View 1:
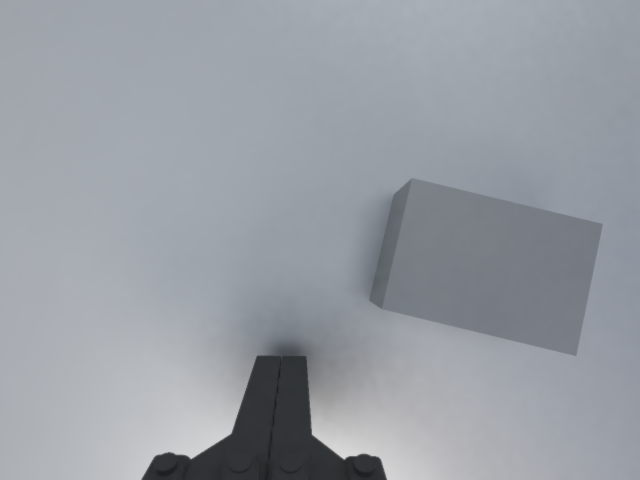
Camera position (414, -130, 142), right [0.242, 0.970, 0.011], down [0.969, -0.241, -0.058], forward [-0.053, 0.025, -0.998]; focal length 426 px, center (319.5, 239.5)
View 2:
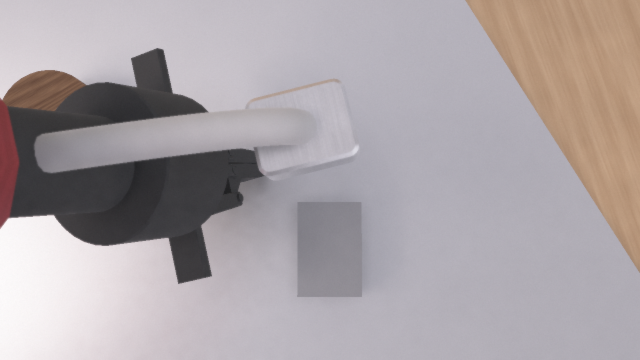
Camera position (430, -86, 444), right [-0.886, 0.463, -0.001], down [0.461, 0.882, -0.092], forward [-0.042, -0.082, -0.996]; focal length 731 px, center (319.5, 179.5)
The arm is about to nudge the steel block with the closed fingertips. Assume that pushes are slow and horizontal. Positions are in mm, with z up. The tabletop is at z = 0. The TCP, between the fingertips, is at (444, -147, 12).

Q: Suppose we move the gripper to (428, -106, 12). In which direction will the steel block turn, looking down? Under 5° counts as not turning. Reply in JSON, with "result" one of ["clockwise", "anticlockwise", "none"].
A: {"result": "clockwise"}

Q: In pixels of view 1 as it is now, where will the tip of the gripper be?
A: (403, 290)

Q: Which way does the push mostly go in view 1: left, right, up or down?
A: right

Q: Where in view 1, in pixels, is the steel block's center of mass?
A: (474, 266)

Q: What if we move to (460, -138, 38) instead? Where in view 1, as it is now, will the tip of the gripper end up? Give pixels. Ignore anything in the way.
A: (326, 459)

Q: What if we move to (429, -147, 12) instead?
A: (269, 326)

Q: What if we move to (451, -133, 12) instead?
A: (333, 387)

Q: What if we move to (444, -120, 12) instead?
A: (369, 355)

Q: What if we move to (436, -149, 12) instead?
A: (269, 352)
